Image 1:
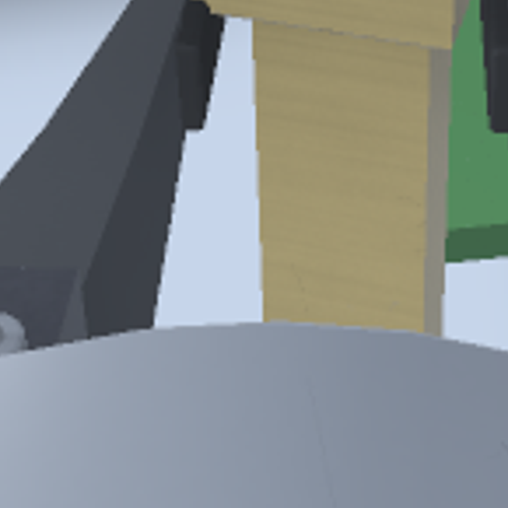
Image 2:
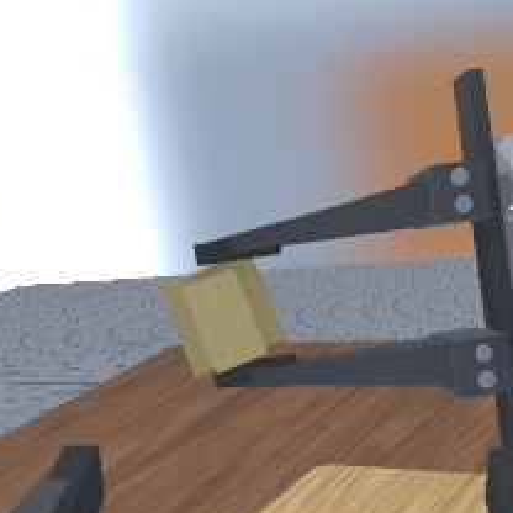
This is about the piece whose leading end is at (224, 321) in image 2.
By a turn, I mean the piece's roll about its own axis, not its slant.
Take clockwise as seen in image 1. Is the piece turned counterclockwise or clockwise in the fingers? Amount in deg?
clockwise, 14°
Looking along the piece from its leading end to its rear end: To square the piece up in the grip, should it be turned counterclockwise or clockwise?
clockwise
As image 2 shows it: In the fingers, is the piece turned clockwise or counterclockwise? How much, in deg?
counterclockwise, 14°
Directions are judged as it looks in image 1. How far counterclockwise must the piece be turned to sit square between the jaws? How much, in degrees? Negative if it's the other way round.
14
